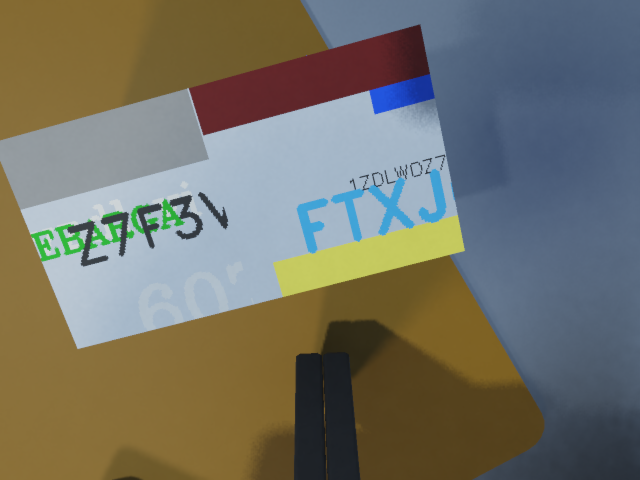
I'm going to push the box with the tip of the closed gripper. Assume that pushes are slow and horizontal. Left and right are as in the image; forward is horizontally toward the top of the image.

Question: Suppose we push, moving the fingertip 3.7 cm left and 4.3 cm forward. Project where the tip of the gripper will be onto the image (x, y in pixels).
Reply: [169, 214]

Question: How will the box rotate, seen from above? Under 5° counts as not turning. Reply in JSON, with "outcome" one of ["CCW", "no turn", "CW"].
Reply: {"outcome": "CW"}
